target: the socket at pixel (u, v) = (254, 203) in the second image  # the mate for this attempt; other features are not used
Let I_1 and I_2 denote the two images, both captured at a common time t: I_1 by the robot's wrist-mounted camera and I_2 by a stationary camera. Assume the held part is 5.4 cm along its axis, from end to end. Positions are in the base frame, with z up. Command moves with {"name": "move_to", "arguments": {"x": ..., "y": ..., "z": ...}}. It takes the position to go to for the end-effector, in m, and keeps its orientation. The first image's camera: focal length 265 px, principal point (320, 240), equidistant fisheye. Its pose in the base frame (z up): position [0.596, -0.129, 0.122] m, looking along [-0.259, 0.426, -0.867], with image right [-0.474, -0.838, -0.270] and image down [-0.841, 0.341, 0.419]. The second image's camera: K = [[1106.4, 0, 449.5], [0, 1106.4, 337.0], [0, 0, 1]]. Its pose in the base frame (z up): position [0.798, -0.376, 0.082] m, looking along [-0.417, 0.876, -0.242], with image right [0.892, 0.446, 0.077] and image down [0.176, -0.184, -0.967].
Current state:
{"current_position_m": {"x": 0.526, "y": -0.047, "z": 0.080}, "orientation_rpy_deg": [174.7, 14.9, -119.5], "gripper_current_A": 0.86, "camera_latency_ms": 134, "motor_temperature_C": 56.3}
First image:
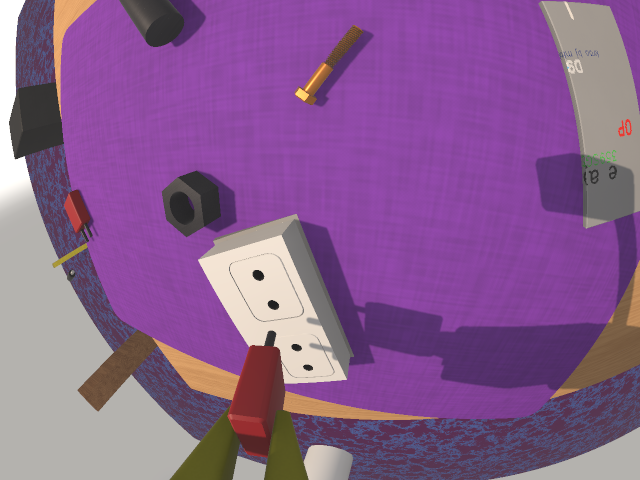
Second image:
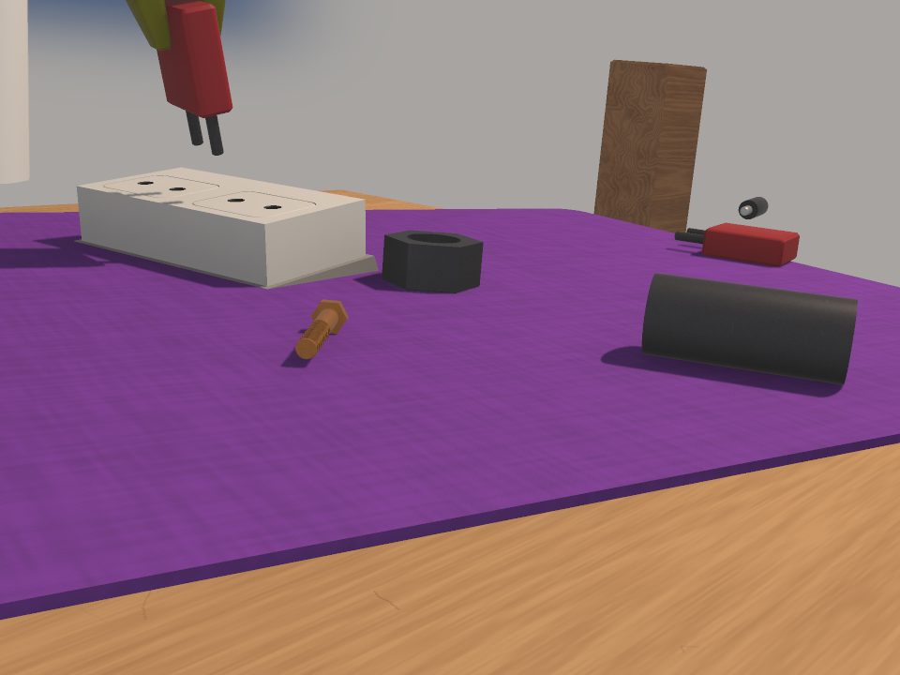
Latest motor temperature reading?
56.3 C
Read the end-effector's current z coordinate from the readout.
0.080
